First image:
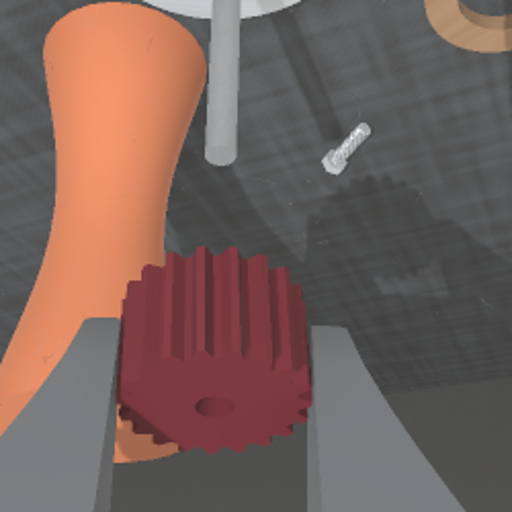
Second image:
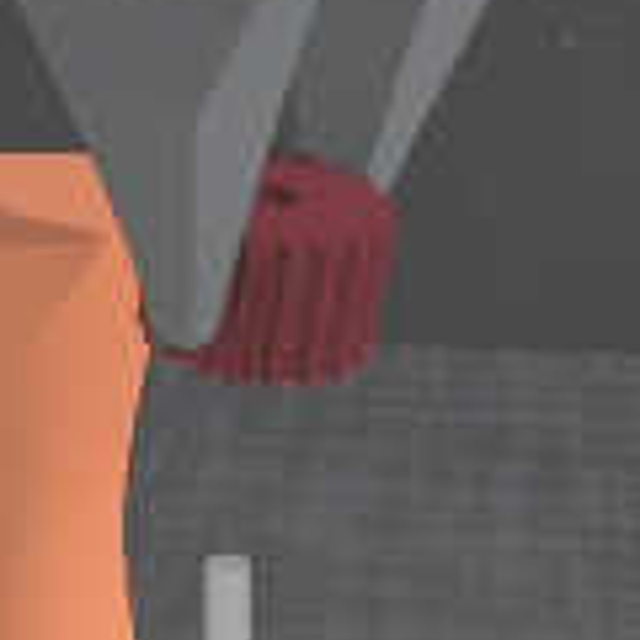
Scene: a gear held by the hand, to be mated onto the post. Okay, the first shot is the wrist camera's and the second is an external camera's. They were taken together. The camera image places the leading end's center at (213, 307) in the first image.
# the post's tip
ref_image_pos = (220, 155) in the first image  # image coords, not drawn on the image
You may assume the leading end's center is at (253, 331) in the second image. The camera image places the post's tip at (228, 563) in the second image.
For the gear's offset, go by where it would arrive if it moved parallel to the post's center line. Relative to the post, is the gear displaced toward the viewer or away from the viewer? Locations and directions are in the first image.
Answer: Toward the viewer
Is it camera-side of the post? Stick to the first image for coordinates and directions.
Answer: Yes.
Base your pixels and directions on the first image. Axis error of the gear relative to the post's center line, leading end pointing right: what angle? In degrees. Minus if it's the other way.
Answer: -2
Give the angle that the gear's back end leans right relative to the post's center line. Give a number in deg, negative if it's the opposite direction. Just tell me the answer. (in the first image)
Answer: 2
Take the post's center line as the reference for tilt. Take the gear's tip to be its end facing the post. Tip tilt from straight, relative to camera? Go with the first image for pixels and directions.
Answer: 10° away from the camera.
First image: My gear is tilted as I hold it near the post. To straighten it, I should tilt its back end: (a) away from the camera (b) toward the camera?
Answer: a
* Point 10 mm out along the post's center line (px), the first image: (218, 204)
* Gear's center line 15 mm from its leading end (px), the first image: (214, 389)
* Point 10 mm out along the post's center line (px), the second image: (228, 490)
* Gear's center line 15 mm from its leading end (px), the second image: (270, 217)
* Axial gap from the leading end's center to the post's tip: 3.15 cm
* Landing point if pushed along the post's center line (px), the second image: (251, 569)
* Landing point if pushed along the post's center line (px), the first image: (220, 143)
